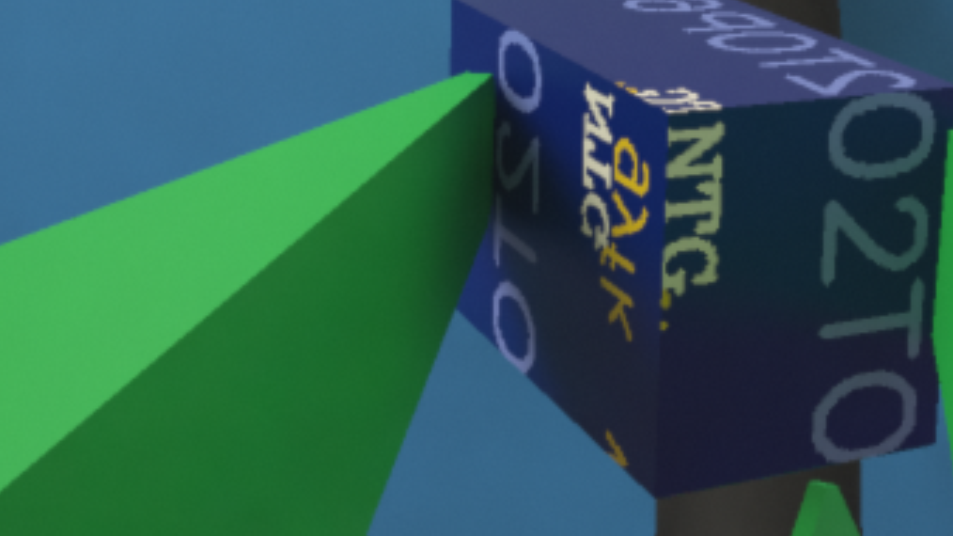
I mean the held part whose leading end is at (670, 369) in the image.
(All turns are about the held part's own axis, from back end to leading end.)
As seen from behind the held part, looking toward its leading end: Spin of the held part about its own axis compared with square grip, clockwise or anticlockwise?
anticlockwise

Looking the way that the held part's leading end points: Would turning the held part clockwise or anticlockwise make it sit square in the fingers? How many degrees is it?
30 deg clockwise

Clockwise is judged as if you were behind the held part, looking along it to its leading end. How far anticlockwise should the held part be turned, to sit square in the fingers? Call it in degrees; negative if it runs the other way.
-30

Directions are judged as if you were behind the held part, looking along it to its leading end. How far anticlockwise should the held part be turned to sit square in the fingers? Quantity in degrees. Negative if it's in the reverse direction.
-30
